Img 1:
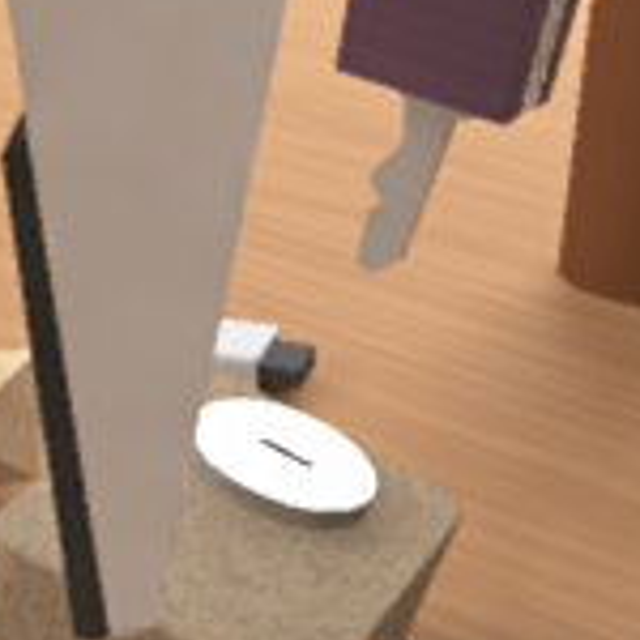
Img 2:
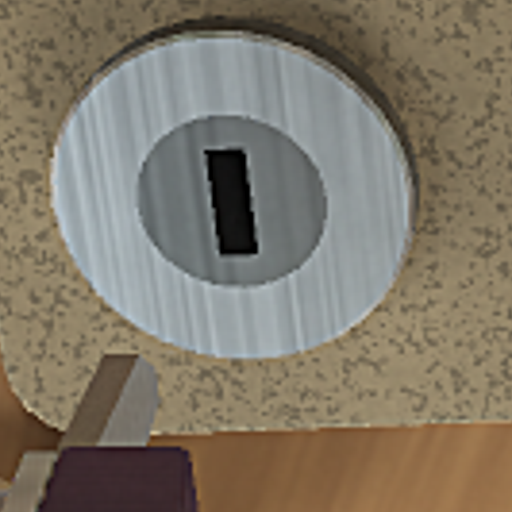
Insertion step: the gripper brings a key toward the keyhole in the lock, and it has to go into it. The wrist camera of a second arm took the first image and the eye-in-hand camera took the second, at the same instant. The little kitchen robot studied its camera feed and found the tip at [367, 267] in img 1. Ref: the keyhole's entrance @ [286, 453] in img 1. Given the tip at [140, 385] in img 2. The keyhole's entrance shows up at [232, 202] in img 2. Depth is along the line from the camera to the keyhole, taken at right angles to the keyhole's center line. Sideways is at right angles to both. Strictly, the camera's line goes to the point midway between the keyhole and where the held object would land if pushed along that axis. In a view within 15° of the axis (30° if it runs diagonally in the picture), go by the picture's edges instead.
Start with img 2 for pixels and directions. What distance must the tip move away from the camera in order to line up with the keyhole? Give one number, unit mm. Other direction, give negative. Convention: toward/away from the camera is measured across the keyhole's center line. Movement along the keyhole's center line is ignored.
1
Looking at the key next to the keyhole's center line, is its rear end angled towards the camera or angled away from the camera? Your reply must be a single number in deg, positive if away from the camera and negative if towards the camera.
1
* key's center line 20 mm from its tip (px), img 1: [424, 116]
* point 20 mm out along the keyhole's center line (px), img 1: [338, 321]
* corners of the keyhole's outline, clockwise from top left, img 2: [204, 149], [244, 148], [259, 254], [219, 255]
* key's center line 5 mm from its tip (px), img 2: [120, 428]
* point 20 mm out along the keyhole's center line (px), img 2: [171, 334]
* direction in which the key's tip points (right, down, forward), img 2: [0.00, -0.41, 0.91]
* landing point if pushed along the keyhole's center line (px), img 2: [230, 191]
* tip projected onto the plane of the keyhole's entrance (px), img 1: [292, 456]
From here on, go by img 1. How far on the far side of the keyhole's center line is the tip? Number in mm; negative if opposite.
0
